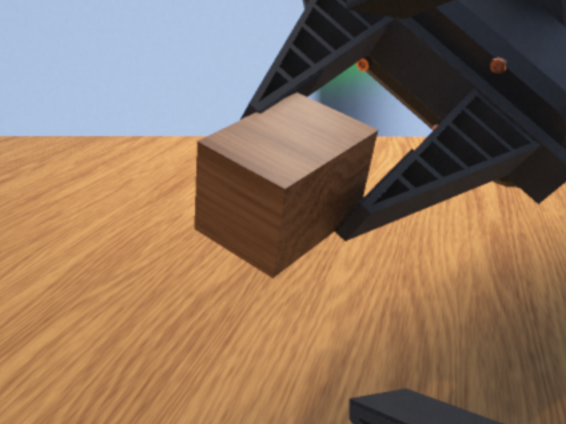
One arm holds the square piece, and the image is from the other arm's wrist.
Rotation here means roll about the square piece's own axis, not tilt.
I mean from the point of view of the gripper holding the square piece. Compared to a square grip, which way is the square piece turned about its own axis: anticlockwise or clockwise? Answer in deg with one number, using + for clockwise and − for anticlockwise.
23

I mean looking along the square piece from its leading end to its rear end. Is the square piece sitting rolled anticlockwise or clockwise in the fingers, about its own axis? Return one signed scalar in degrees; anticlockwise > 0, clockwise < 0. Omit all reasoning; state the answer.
23

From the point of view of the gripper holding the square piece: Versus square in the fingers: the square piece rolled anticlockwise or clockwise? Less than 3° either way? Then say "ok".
Clockwise

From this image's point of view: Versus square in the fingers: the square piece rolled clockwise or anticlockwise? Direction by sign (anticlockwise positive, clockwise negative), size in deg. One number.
23

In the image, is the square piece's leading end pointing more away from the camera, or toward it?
Toward
